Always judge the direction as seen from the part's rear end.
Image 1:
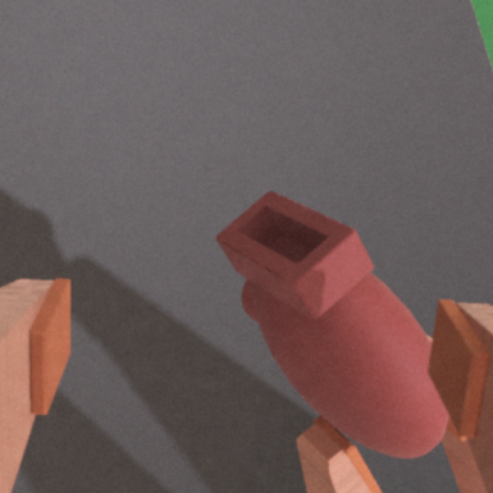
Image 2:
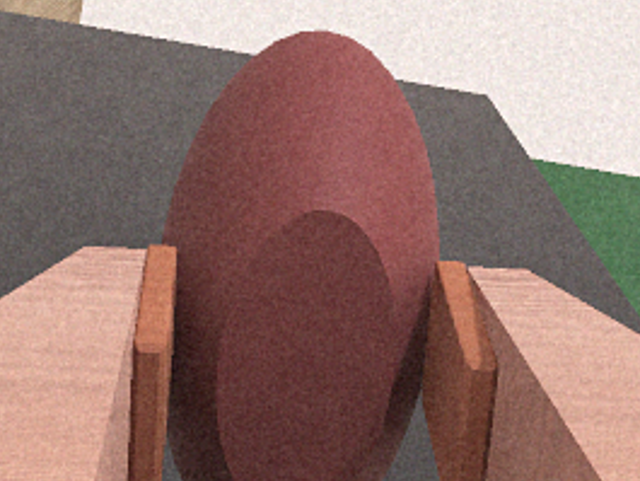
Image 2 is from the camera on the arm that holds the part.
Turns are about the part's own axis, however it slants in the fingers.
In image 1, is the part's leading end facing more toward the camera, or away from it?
Toward

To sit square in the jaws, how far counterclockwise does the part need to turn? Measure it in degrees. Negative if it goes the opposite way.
3.5
